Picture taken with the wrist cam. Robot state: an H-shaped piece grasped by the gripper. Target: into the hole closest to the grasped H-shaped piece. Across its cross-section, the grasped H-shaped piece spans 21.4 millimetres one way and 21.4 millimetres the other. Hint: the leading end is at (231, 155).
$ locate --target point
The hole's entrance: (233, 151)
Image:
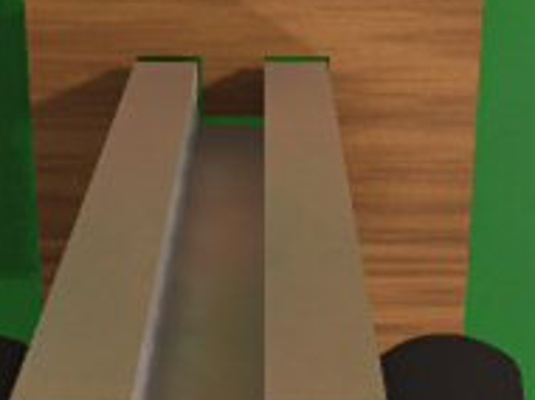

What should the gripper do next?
It's lined up and straight, so push it straight in.

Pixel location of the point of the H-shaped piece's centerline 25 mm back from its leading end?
(226, 222)

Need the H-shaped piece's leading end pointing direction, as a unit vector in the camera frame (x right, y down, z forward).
[0.01, -0.40, 0.92]

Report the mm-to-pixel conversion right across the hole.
8.6

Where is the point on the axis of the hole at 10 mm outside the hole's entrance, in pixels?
(231, 174)

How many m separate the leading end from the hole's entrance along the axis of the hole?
Can't tell exactly from nearly end-on: about 0.0000 to 0.0100 m. A side view would settle it.

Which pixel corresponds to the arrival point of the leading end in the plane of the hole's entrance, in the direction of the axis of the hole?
(231, 150)

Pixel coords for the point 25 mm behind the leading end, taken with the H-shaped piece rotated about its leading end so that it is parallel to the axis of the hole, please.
(227, 221)
